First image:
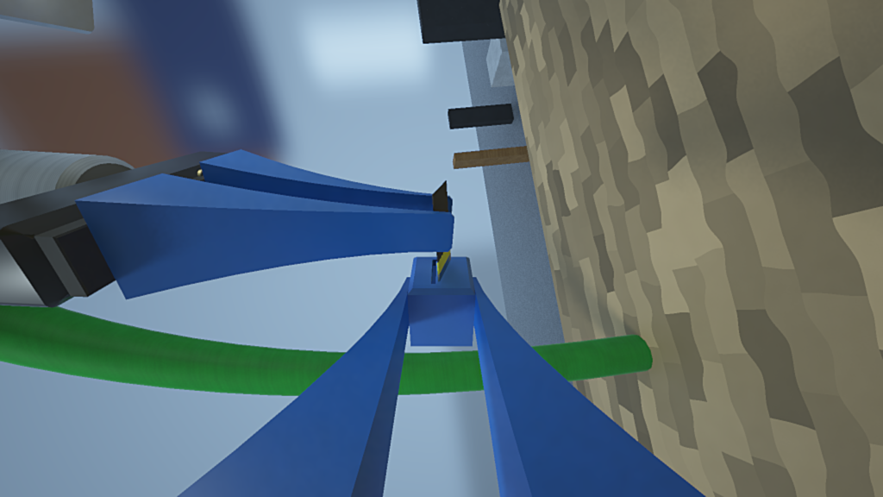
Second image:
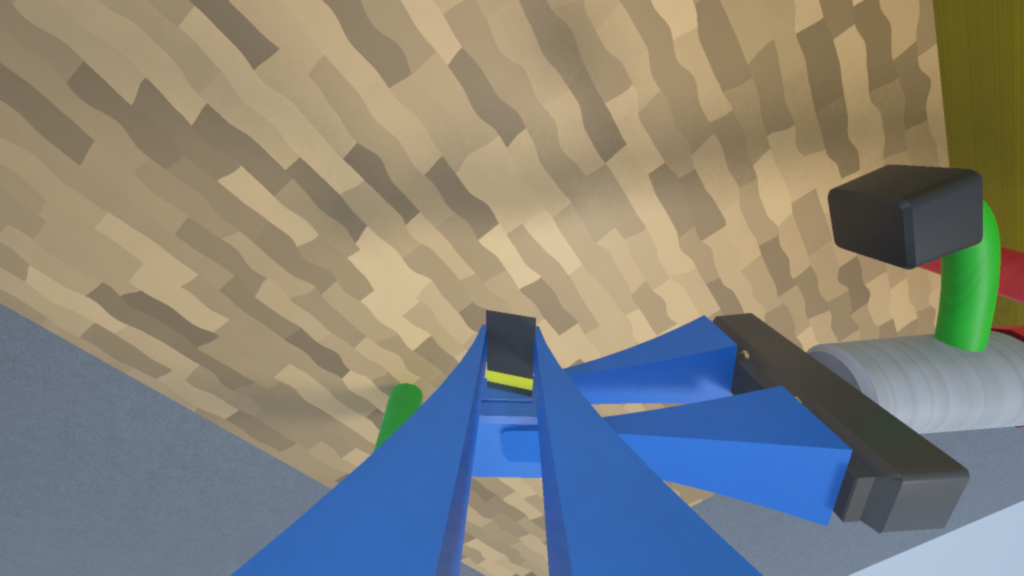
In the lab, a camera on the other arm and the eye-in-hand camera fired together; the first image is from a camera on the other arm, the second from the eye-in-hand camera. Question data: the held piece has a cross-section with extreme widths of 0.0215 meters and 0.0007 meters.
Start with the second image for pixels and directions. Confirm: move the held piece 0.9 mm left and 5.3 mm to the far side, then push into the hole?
Not yet. That move goes the wrong way. Swing the held piece's rear end 3 degrees to the far side, pivoting on its tip. Twist it 16 degrees counterclockwise, as seen from its rear end. Shift the held piece 0.9 mm left and 5.3 mm to the near side. Then slide it straight in.
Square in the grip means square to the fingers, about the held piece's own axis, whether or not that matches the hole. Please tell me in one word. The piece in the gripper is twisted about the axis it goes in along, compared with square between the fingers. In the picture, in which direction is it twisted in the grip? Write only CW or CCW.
CW
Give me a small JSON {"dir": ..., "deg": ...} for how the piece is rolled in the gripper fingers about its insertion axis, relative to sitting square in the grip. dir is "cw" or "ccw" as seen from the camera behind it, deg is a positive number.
{"dir": "cw", "deg": 16}
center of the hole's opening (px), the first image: [434, 270]
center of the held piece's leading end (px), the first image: [445, 269]
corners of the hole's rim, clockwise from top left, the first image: [432, 259], [436, 259], [435, 283], [431, 283]
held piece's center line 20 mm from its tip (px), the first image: [442, 232]
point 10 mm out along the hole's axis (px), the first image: [434, 252]
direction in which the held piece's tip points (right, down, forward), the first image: [0.06, 0.89, 0.46]
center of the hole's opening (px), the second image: [507, 401]
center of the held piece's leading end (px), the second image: [509, 391]
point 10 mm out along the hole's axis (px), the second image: [507, 382]
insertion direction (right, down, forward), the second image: [-0.02, 0.92, 0.38]
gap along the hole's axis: 1.0 mm
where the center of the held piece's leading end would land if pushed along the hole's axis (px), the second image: [509, 393]
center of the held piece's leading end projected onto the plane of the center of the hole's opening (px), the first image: [445, 271]
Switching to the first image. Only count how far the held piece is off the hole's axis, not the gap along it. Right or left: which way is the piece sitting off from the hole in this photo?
right
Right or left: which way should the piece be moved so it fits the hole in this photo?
left
